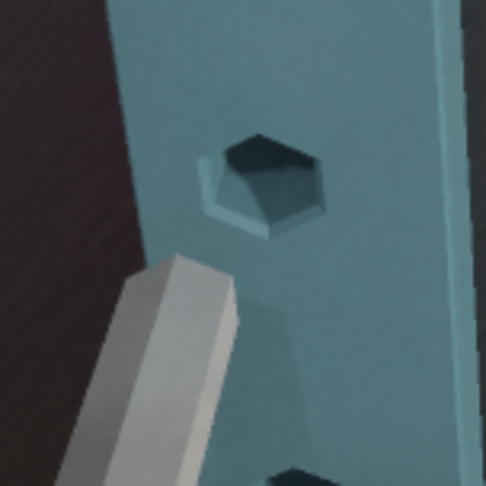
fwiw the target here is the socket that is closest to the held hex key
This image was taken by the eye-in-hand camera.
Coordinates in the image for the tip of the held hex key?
[184, 295]

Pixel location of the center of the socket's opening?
[261, 186]

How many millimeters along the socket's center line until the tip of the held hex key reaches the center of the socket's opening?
9 mm

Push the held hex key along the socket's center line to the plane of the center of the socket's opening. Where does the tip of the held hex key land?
[212, 202]

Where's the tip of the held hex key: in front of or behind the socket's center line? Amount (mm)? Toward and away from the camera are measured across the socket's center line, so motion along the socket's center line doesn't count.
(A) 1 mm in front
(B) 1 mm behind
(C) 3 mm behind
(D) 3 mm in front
C

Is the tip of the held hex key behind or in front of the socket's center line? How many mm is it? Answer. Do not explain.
3 mm behind

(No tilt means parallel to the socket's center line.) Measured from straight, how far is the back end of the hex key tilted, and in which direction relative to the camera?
2°, toward the camera

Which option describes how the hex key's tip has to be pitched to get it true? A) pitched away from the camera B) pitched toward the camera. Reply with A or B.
B
